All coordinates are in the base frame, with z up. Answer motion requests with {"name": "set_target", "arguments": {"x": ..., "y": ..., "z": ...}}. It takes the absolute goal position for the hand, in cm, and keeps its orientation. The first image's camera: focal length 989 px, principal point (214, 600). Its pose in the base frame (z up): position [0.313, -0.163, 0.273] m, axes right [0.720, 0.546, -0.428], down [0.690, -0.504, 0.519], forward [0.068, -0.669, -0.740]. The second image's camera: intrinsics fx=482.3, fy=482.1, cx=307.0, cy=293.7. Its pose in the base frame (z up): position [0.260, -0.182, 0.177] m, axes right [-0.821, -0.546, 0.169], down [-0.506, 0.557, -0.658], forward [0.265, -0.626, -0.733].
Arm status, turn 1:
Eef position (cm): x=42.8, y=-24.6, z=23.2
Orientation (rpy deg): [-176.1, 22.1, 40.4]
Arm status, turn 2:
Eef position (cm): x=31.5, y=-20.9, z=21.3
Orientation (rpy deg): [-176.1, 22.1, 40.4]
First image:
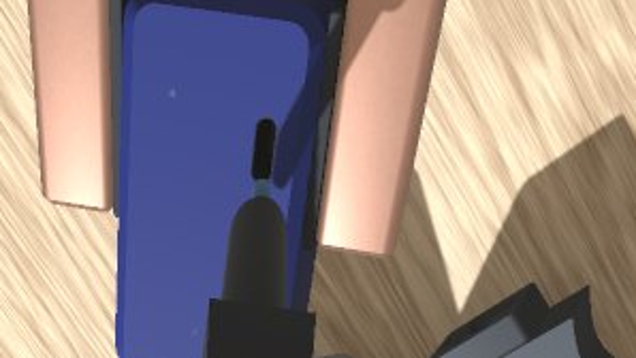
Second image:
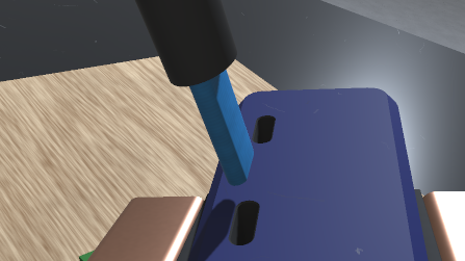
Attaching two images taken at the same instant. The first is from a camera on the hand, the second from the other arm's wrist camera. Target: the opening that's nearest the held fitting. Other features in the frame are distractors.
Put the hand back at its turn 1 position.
{"name": "set_target", "arguments": {"x": 42.8, "y": -24.6, "z": 23.2}}
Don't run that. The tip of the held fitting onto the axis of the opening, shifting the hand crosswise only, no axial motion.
{"name": "set_target", "arguments": {"x": 31.1, "y": -20.4, "z": 21.3}}
